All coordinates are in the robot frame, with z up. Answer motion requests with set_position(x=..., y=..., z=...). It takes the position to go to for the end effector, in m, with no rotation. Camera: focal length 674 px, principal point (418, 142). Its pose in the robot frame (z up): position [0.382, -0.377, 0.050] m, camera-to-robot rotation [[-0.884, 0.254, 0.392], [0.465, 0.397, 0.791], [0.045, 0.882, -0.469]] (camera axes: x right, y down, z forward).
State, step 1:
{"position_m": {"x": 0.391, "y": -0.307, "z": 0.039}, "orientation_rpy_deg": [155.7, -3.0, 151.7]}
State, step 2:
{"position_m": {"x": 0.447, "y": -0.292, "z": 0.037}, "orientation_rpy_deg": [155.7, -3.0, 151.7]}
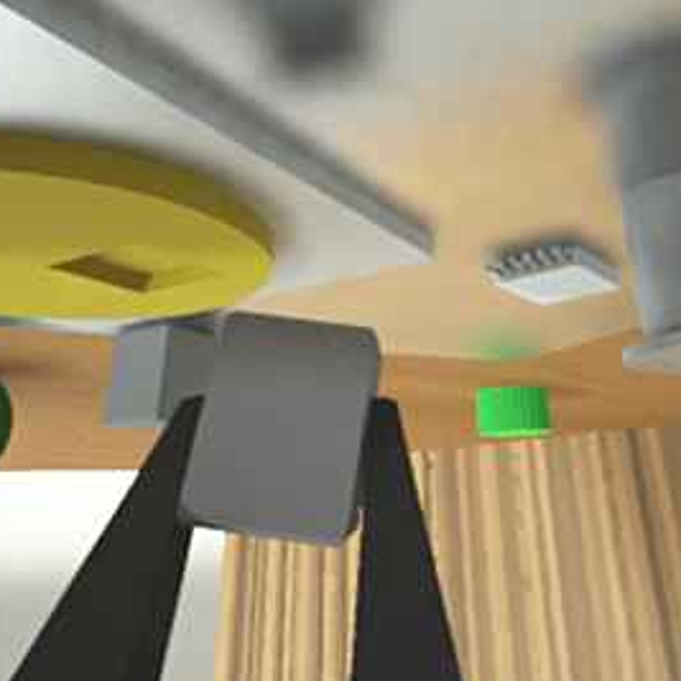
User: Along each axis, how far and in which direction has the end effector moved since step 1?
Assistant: {"x": 0.056, "y": 0.015, "z": -0.002}
